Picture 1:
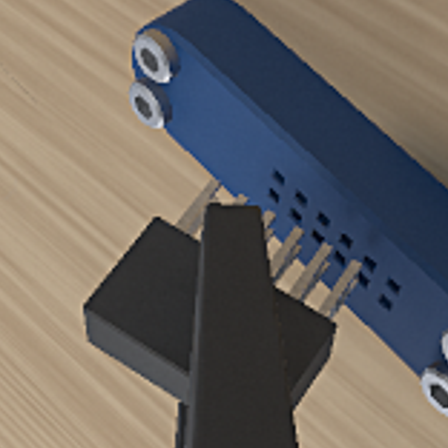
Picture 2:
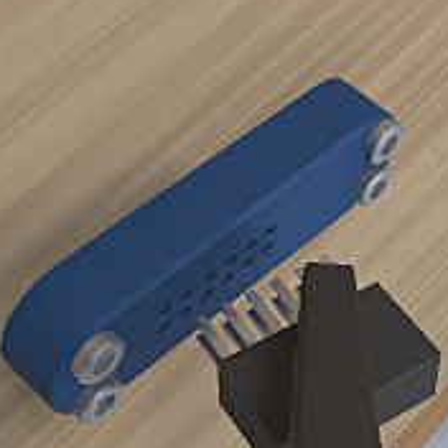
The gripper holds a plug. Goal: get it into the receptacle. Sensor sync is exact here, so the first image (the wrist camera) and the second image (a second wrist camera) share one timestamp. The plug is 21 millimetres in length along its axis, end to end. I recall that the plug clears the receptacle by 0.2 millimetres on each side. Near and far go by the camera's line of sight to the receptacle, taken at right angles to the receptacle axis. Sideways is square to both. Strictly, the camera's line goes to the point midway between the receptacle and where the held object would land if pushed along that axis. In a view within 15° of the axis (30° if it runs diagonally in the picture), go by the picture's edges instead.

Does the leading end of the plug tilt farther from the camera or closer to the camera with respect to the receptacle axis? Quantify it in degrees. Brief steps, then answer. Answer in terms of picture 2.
If it were straight, the plug would be seen about 70° from end-on
It's seen about 57° from end-on
Its back end leans 70 - 57 = 13° closer to the camera, so its leading end points farther from the camera
=> farther, 13°
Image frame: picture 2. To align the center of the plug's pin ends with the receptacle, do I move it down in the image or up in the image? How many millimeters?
down, 1.8 mm
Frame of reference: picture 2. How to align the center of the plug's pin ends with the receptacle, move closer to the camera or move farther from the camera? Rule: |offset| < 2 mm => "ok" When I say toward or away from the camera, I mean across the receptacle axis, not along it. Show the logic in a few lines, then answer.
Picture 2: leading end at [262, 296], receptacle at [218, 279]
Picture 1: leading end at [284, 230], receptacle at [331, 239]
Let g be the gap along the axis, d the offset away from picture 2's camera, and s the offset downward in picture 2
s ≈ -1.8 mm
In picture 2 it looks 5.4 mm out along the axis: 0.92 g + 0.38 d = 5.4
In picture 1 it looks -3.7 mm across the axis (down is positive): -0.74 d + 0.67 s = -3.7
Solving: g = 4.5 mm, d = 3.4 mm
=> closer
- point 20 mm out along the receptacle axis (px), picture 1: [193, 341]
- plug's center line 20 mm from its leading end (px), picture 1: [177, 374]
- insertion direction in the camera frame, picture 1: [0.73, -0.49, 0.48]
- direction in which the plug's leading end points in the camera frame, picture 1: [0.55, -0.69, 0.46]
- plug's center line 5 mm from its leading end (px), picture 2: [284, 324]
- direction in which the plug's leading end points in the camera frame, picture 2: [-0.55, -0.61, 0.56]
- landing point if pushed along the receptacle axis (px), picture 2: [236, 274]
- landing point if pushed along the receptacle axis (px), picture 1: [314, 209]
